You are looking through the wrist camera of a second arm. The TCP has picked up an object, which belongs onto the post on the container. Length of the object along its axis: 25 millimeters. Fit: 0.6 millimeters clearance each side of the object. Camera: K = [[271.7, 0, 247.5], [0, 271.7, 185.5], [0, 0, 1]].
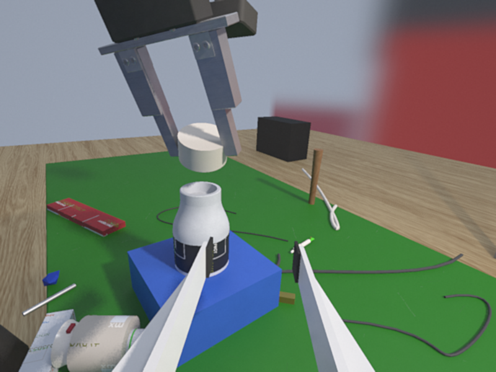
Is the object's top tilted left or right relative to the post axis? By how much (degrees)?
Right, 2 degrees

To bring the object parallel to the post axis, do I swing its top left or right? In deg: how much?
Left, 2 degrees

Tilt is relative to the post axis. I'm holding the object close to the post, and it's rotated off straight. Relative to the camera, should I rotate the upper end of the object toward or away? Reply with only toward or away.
away

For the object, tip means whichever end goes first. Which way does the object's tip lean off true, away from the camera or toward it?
Away

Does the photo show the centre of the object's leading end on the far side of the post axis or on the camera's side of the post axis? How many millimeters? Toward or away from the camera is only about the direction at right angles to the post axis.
Can't tell exactly from this view: probably between 4.0 mm to the camera's side and 9.0 mm to the far side. A closer look or another angle would help.
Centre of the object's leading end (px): (203, 157)
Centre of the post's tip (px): (200, 188)
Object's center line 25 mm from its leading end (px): (203, 136)
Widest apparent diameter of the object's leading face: 48 px
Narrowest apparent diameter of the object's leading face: 28 px
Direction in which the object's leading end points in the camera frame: [-0.13, 0.73, 0.67]
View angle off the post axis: 69 degrees
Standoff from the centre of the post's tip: 34.1 mm
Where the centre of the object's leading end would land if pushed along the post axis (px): (203, 188)
